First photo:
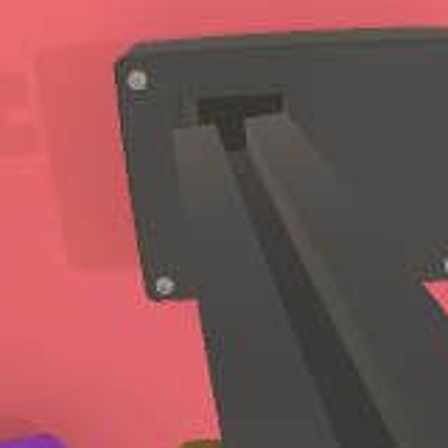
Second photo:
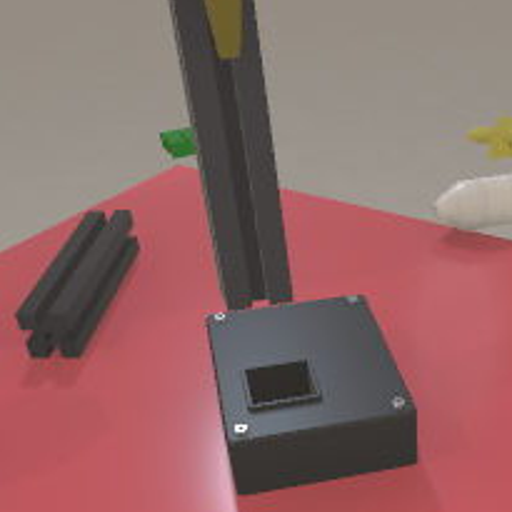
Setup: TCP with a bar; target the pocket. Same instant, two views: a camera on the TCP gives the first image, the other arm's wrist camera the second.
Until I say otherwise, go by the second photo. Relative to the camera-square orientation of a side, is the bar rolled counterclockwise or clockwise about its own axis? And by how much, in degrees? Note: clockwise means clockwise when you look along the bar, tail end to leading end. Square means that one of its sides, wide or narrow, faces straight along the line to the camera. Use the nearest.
counterclockwise, 6°
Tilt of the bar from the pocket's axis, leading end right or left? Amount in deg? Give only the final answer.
0°
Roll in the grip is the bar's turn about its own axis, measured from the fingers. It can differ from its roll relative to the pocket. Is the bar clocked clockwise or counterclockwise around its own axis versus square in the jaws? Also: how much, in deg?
0°
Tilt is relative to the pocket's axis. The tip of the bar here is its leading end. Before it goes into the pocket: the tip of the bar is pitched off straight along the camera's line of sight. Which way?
Toward the lens
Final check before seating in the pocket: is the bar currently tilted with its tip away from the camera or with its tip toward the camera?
It is tilted with its tip 9° toward the camera.
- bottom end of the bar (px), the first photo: (236, 174)
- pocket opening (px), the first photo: (238, 142)
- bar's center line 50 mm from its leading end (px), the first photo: (294, 321)
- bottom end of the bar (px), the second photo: (256, 296)
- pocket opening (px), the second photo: (280, 381)
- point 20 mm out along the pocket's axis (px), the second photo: (272, 329)
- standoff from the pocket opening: 31.9 mm
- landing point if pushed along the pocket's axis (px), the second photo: (269, 381)
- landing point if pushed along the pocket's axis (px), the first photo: (241, 127)
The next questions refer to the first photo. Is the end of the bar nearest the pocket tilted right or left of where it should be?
left
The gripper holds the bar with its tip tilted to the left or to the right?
The tip is tilted to the left.
